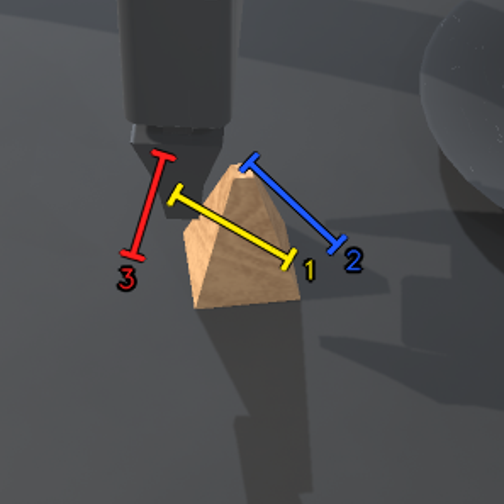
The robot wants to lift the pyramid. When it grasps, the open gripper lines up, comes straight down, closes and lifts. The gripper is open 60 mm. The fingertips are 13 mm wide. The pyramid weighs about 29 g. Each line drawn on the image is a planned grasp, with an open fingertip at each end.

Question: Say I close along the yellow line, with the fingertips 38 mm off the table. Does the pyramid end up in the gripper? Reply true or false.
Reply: false
